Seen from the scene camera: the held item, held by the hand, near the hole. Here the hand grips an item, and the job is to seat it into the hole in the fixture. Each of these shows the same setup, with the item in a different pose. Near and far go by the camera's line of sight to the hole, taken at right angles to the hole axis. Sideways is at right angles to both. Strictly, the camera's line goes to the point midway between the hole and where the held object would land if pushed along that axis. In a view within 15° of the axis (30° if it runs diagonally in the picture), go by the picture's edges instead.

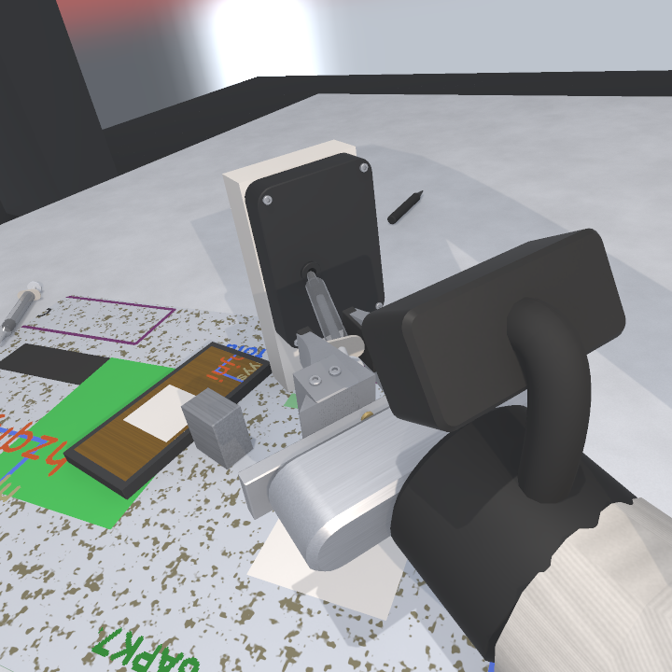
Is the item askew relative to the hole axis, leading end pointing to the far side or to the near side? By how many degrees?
13 degrees to the far side

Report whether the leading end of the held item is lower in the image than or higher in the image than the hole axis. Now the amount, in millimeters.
1 mm lower

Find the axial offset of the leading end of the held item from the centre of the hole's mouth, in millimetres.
1

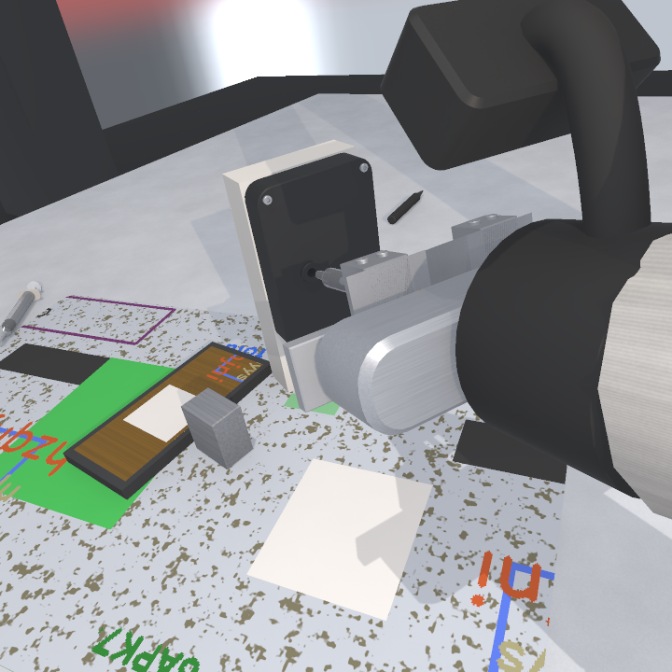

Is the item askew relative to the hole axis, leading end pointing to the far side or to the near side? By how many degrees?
12 degrees to the far side

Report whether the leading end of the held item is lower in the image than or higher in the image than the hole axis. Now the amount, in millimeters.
1 mm higher

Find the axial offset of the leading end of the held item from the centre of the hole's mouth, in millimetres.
8

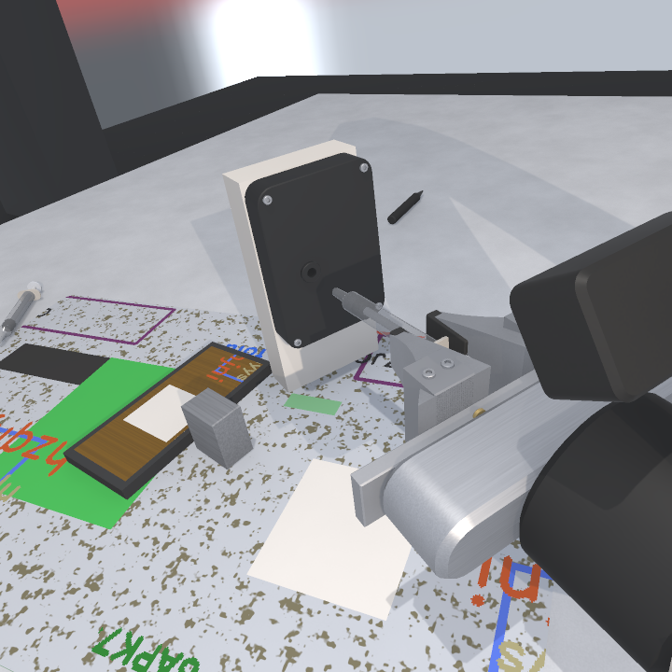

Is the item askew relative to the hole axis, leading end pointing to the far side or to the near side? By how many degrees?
0 degrees

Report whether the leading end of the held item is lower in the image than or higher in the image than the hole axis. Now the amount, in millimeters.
1 mm lower

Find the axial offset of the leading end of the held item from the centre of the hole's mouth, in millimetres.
24

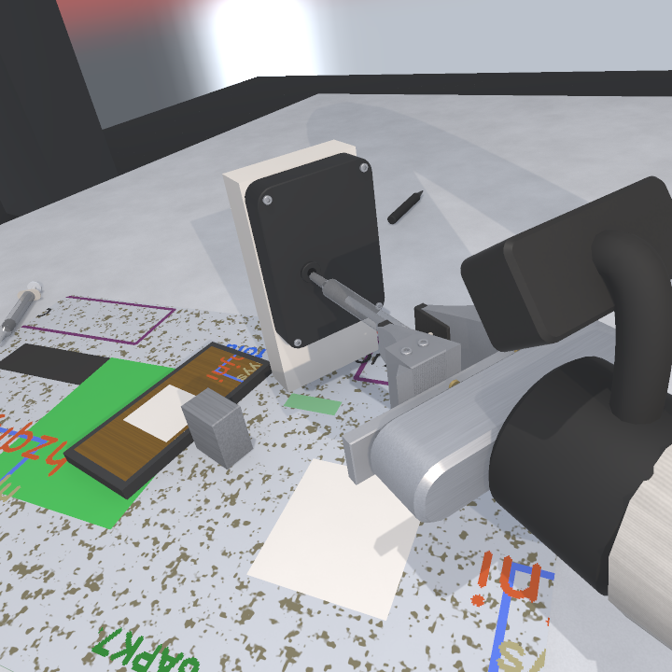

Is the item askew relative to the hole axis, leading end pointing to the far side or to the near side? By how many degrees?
17 degrees to the near side

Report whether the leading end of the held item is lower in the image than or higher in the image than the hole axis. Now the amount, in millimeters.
1 mm lower

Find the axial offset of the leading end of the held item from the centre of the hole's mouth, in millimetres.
2

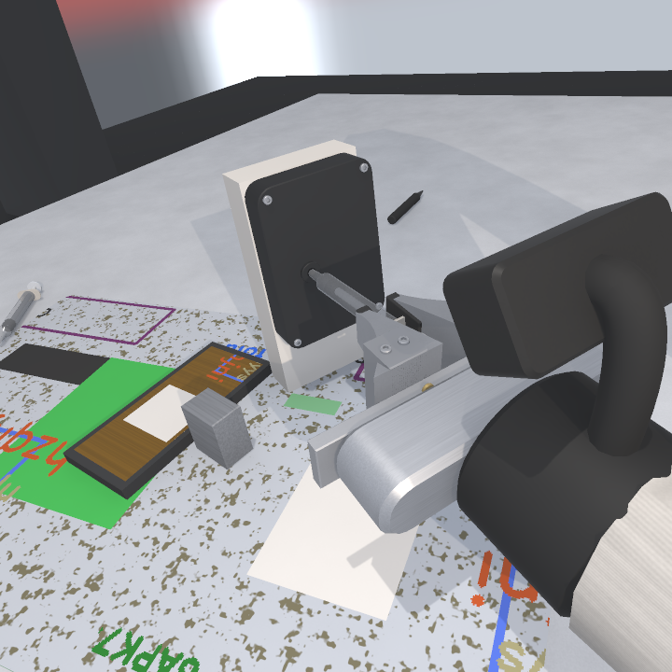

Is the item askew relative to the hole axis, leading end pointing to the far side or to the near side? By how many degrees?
0 degrees

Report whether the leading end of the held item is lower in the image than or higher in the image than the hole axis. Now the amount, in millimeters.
0 mm

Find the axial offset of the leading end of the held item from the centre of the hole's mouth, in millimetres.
0
